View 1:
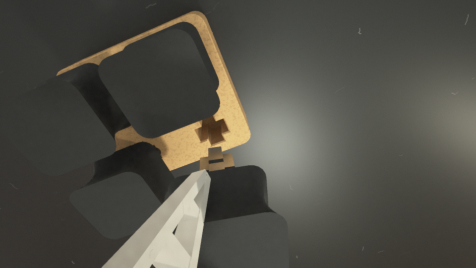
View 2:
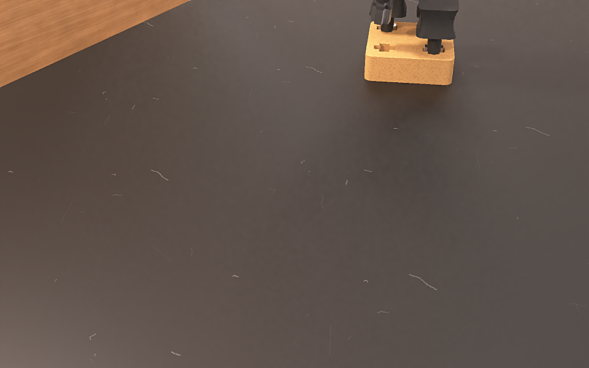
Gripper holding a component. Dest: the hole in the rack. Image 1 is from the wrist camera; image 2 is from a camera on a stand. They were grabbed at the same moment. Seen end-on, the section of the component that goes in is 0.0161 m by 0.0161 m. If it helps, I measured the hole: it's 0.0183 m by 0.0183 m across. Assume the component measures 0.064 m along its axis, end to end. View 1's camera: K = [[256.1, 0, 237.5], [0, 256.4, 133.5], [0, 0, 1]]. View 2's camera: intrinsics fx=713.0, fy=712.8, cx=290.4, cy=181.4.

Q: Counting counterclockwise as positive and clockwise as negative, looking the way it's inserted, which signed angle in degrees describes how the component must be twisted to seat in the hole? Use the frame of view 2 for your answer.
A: 16°

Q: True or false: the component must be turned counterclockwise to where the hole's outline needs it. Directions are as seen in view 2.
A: True

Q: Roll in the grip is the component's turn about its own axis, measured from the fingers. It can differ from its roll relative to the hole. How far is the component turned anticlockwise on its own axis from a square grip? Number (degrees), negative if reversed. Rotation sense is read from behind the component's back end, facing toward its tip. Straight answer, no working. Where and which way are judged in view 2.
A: -16

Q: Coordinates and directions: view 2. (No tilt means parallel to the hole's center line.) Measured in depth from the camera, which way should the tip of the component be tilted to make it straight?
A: Toward the camera

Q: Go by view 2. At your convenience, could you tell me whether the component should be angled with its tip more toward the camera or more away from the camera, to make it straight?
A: Toward

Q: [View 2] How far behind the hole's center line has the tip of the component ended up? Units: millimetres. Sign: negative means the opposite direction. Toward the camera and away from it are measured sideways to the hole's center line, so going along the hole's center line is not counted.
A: -0.7
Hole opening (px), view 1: (211, 130)
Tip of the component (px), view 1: (216, 160)
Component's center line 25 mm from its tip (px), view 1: (219, 188)
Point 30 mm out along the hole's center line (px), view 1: (210, 159)
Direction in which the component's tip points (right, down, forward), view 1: [-0.13, -0.37, 0.92]
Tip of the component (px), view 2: (380, 21)
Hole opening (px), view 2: (384, 47)
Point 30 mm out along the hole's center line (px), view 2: (386, 14)
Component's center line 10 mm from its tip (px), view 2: (381, 10)
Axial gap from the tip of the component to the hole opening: 24.2 mm
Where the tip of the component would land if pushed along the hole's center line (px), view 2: (378, 47)
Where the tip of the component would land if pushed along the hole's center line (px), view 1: (216, 137)
